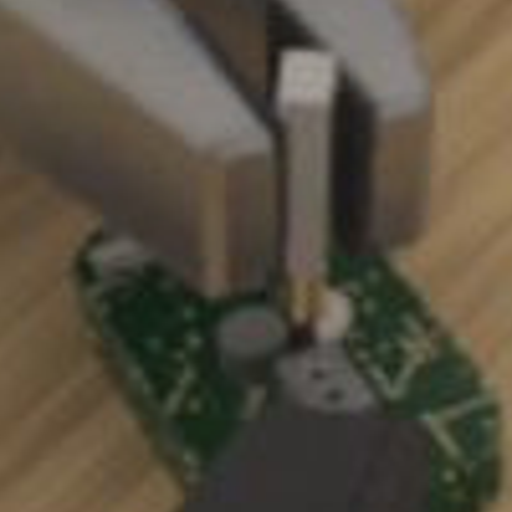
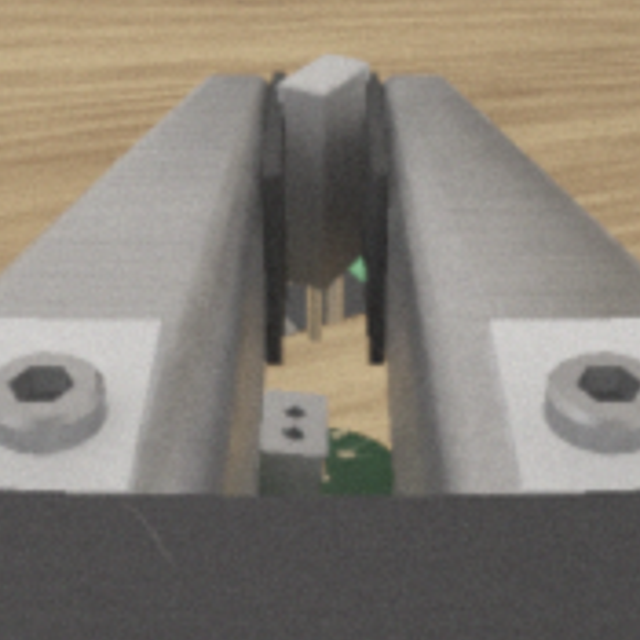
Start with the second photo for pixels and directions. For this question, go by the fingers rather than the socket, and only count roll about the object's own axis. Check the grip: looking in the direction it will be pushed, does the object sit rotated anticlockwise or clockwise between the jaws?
It sits rotated clockwise between the jaws.
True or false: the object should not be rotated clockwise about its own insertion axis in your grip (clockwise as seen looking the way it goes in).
True
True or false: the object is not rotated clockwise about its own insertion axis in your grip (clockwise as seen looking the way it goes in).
False
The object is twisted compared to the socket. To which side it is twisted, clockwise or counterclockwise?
Clockwise
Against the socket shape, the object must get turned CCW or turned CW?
CCW
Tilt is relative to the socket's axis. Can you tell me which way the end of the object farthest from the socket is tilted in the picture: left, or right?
Left
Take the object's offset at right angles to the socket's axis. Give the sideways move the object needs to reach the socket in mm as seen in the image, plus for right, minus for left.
-1.6 mm
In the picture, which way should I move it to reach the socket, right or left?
left
